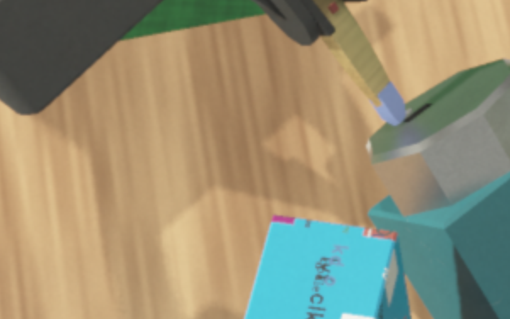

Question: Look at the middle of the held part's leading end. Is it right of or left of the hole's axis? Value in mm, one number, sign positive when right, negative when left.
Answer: -4

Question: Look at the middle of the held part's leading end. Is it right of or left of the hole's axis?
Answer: Left

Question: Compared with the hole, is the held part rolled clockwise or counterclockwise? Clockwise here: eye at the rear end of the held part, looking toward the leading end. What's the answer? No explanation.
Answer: Counterclockwise

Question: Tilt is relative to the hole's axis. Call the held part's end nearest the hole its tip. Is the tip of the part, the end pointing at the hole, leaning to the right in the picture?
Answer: Yes

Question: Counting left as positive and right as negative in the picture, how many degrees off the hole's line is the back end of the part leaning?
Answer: 3°

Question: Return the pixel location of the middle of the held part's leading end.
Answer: (400, 121)

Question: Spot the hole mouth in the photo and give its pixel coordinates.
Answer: (417, 112)

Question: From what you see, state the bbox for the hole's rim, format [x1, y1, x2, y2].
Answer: [402, 103, 432, 121]

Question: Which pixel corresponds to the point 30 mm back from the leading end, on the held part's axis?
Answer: (328, 13)

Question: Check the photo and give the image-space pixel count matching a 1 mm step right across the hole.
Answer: 4.2

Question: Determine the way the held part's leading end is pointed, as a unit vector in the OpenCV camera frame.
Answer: [0.53, 0.75, 0.40]

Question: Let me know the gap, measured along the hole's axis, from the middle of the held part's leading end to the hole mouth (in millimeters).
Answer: 1 mm

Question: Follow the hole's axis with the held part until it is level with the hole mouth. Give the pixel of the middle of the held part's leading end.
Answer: (402, 124)

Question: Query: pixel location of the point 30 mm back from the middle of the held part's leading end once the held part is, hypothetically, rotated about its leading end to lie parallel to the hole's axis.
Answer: (333, 10)
